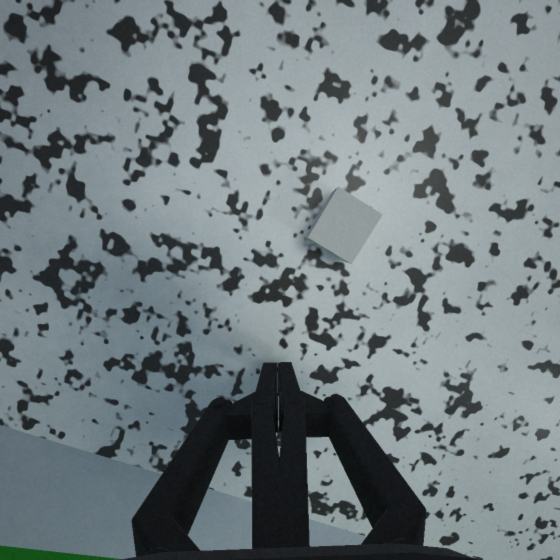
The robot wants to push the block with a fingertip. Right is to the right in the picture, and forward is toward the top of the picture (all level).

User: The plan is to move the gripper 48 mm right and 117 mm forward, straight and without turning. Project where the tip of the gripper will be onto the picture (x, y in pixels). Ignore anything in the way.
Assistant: [388, 114]

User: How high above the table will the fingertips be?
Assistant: 6 mm

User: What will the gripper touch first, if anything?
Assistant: The block
